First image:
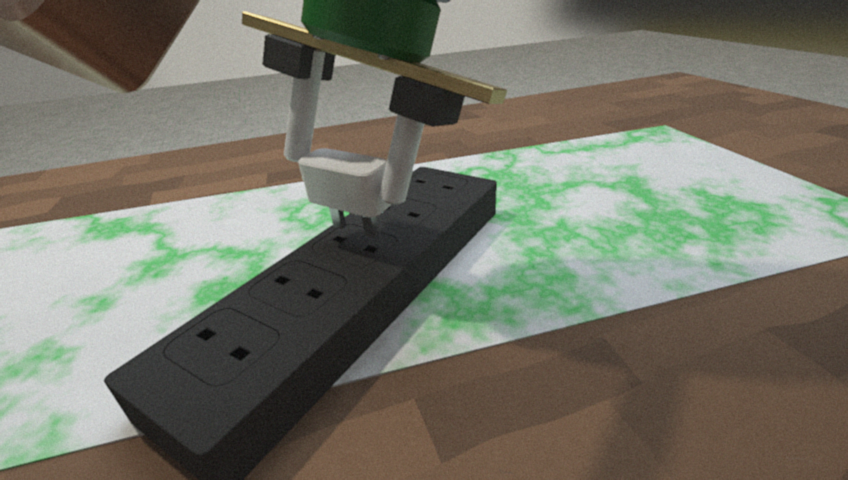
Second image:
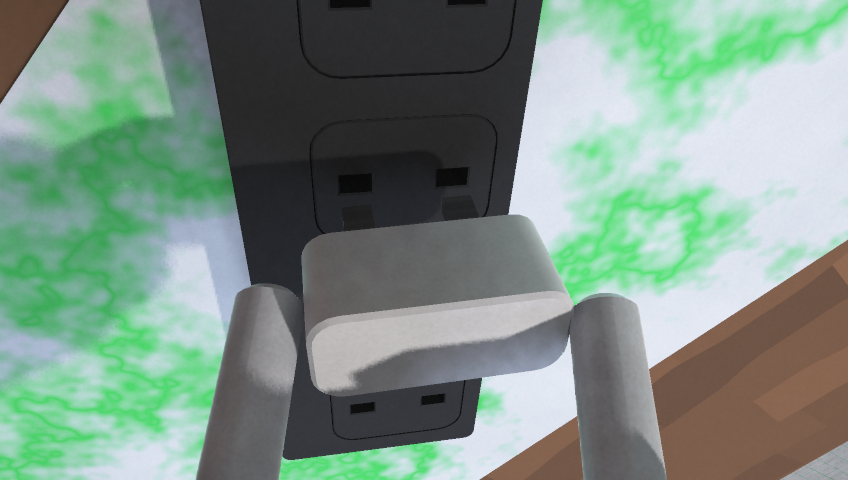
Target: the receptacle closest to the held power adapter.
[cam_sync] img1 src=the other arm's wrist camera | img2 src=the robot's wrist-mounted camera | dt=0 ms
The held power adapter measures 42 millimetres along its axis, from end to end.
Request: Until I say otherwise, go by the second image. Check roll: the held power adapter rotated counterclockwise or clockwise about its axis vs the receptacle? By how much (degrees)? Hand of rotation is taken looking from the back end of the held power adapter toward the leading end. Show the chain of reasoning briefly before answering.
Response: Across its leading end, its midline runs from (341, 213) to (469, 201)
Matched to the receptacle, that would run from (341, 212) to (469, 202)
So it's rolled about 2° counterclockwise
=> 2° counterclockwise

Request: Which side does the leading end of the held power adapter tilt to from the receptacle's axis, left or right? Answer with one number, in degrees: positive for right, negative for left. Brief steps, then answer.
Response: Leading end at (406, 207)
30 mm back along its center line: (431, 302)
If it were straight, that would be at (431, 306)
The difference has a component of 1.9 px right
At about 5.4 px/mm, that's 1.9 / 5.4 = 0.4 mm
Its back end leans asin(0.4 / 30) = 1° that way, so its leading end points left
=> -1

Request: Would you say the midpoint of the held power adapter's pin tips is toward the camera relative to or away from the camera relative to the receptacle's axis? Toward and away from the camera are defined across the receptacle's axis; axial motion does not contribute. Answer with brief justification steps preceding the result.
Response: The second image: leading end at (406, 207), receptacle at (404, 181)
The first image: leading end at (355, 231), receptacle at (354, 243)
Let g be the gap along the axis, d the offset away from the second image's camera, and s the offset to the right in the second image
s ≈ -1.0 mm
In the second image it looks 5.6 mm out along the axis: 0.6 g + 0.8 d = 5.6
In the first image it looks 6.6 mm out along the axis: 0.85 g + 0.44 d + 0.28 s = 6.6
Solving: g = 7.3 mm, d = 1.5 mm
=> away

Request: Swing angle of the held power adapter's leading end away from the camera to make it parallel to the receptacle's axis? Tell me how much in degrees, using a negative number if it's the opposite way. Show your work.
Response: If it were straight, the held power adapter would be seen about 39° from end-on
It's seen about 37° from end-on
Its back end leans 39 - 37 = 2° toward the camera, so its leading end points away from the camera
=> -2
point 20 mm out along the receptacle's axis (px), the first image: (349, 211)
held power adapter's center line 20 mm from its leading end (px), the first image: (349, 198)
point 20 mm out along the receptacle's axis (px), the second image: (419, 239)
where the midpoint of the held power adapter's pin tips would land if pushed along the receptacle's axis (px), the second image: (401, 187)
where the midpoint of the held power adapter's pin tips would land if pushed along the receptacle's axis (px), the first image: (357, 242)
